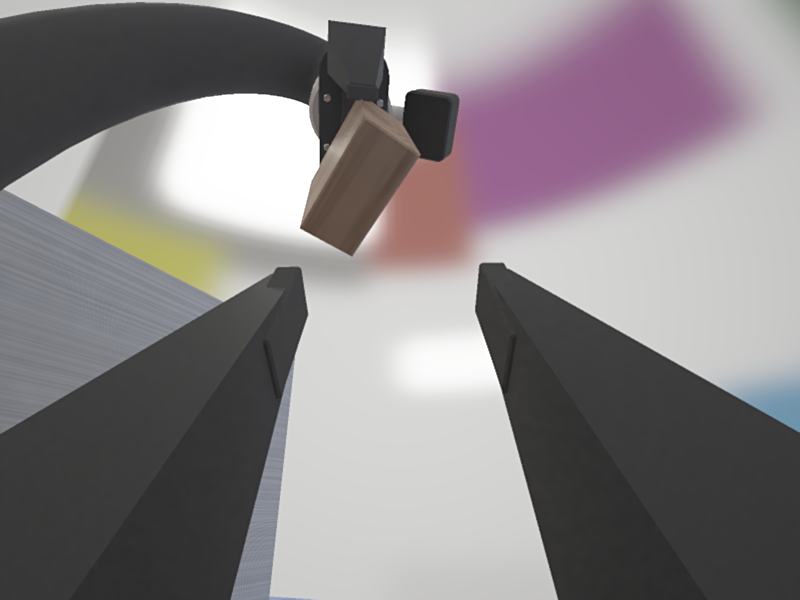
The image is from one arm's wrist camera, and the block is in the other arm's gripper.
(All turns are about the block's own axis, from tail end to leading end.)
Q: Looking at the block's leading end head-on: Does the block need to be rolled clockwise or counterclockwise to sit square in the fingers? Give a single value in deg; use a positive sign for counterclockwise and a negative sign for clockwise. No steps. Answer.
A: 28.3
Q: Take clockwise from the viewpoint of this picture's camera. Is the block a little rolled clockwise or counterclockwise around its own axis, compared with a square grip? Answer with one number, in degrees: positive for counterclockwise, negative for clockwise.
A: -28.3
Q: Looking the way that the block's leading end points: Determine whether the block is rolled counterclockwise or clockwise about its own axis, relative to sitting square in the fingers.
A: Counterclockwise
